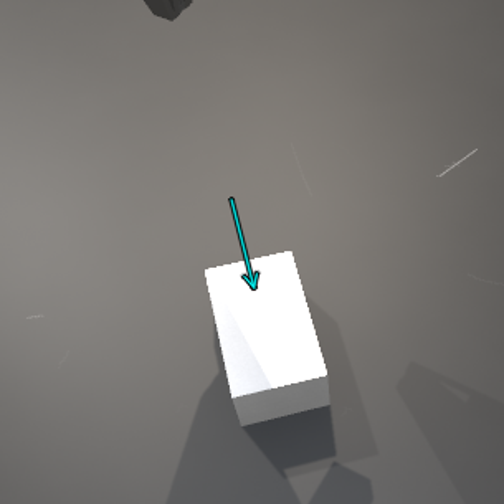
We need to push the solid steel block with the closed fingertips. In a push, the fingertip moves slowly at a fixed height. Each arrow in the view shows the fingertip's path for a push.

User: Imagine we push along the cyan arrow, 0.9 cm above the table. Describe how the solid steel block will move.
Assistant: It slides along with almost no turn.
